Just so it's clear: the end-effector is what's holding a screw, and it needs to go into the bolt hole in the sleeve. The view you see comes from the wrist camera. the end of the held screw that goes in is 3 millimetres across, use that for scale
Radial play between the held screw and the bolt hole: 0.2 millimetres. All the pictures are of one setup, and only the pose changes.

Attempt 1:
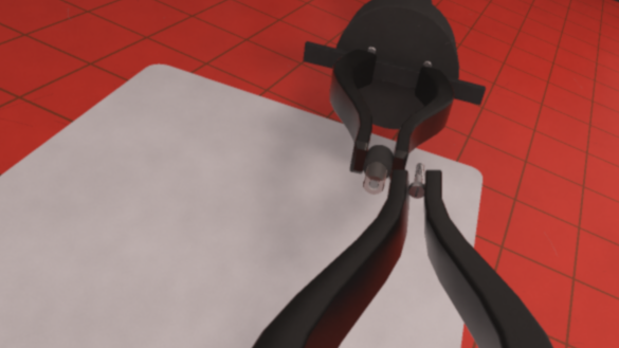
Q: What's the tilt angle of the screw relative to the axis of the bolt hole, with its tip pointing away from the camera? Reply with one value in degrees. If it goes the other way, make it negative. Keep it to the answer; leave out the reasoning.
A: -4.1

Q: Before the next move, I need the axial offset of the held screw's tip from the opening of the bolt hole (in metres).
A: 0.002 m

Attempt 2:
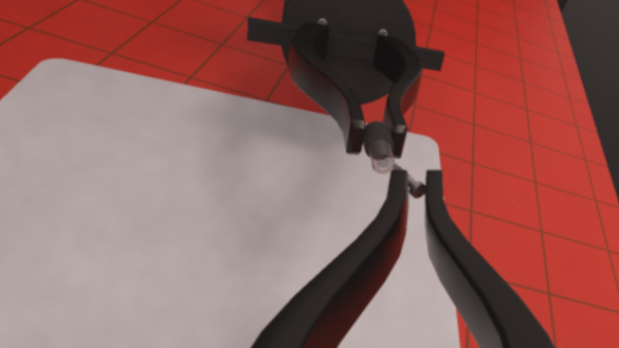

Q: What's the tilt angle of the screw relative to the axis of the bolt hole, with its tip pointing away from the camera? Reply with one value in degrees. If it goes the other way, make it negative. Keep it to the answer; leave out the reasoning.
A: -9.4

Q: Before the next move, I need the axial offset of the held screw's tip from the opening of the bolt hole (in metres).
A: 0.001 m

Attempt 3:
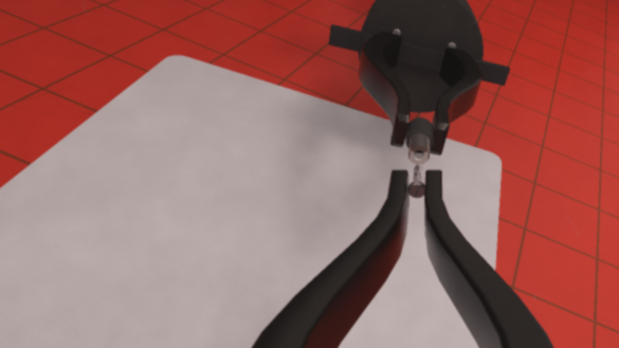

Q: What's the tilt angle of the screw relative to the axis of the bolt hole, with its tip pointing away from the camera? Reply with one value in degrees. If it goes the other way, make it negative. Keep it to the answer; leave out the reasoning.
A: +0.3

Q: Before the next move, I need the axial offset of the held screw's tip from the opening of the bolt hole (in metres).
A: 0.009 m

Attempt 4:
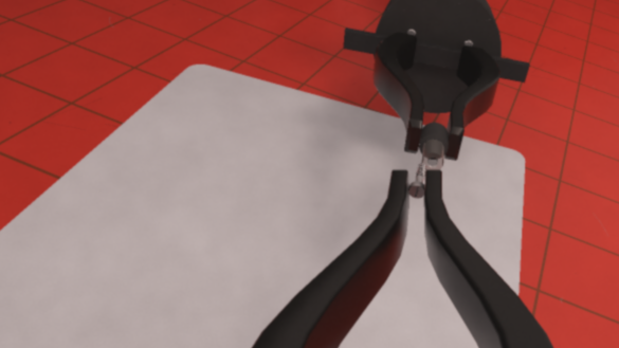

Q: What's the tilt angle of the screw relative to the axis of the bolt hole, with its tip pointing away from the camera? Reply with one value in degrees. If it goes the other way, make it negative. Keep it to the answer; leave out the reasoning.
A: -2.1

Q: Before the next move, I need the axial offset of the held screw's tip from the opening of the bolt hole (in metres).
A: 0.003 m

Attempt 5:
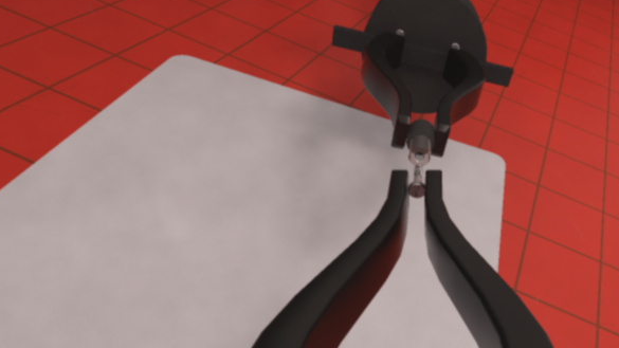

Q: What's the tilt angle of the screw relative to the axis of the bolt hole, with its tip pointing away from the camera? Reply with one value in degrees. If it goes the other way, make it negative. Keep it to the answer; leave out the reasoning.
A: 0.0

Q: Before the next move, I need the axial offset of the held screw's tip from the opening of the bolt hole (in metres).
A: 0.008 m

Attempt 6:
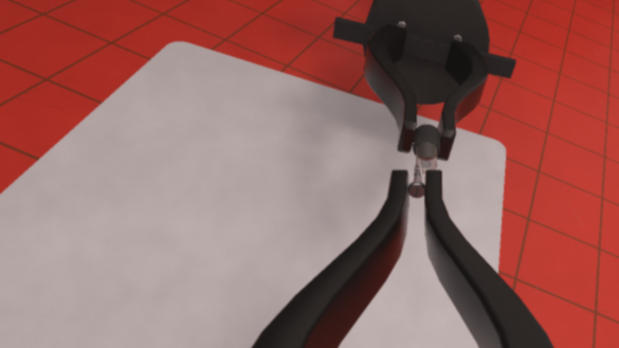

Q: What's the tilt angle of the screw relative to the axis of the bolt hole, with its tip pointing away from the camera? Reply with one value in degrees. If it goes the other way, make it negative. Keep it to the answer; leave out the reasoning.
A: +3.7

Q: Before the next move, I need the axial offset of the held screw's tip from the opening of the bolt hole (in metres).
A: 0.009 m

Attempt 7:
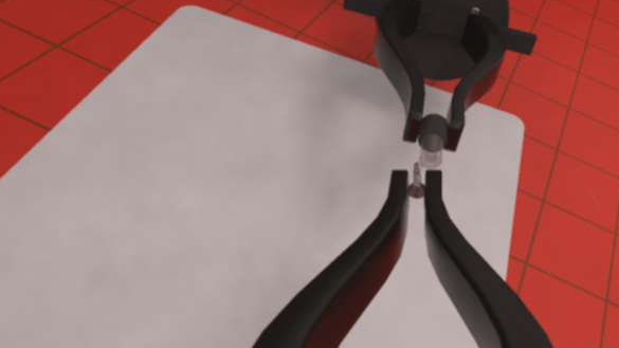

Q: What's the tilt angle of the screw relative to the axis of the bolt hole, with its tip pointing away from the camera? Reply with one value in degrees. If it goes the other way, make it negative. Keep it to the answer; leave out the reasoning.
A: +3.6

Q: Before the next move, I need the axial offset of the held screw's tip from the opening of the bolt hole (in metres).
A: 0.003 m

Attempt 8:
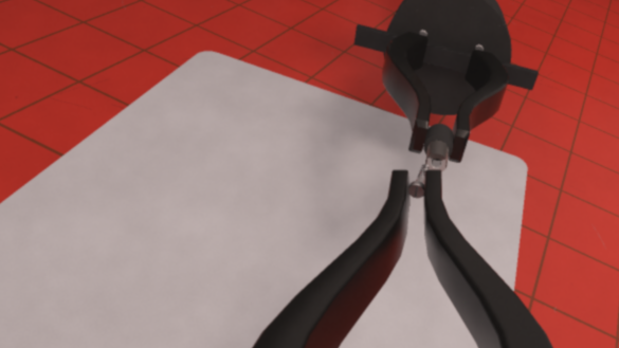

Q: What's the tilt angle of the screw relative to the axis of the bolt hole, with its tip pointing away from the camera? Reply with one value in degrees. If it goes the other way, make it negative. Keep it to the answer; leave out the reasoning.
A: -1.5

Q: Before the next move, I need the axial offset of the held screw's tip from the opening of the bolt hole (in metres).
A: 0.003 m
